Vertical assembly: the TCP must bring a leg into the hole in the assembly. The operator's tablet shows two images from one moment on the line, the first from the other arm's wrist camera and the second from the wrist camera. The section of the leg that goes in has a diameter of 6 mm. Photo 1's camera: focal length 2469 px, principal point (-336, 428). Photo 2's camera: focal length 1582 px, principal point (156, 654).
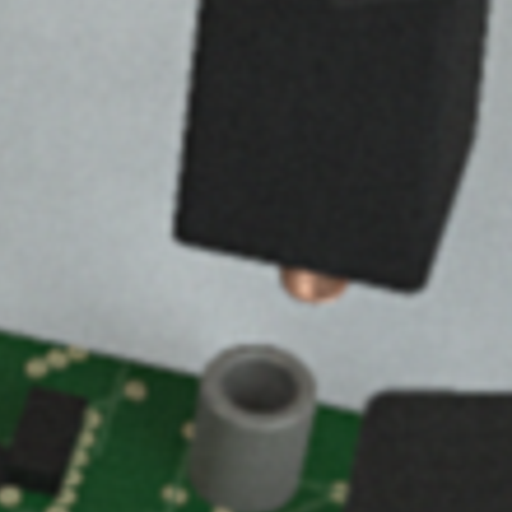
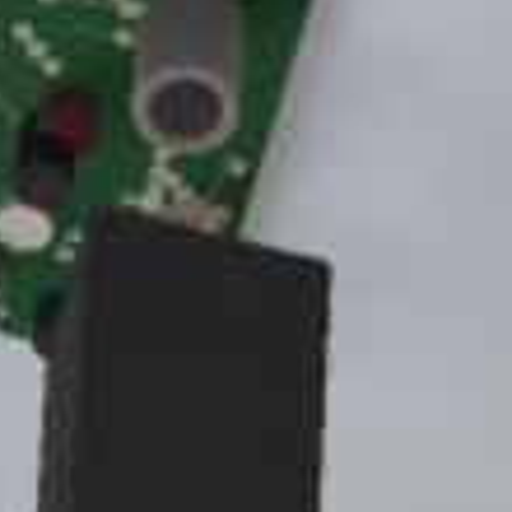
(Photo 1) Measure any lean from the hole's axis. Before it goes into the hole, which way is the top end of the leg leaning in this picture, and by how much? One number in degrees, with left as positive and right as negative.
4°
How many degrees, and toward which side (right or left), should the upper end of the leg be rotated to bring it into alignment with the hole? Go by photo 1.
4° to the right
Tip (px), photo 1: (314, 280)
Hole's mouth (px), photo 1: (259, 383)
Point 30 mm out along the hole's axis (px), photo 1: (305, 141)
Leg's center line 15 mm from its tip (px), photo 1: (328, 154)
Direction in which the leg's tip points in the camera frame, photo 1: [0.13, 0.63, 0.76]
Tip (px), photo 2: (187, 237)
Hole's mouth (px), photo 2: (187, 112)
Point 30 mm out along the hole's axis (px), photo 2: (177, 349)
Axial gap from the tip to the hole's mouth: 13.5 mm
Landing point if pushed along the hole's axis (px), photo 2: (191, 138)
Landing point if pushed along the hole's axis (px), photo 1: (293, 382)
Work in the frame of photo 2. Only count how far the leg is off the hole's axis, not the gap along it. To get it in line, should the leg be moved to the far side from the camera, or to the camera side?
To the camera side, 2.9 mm.
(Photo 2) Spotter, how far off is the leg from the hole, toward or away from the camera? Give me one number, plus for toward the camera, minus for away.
-2.9 mm
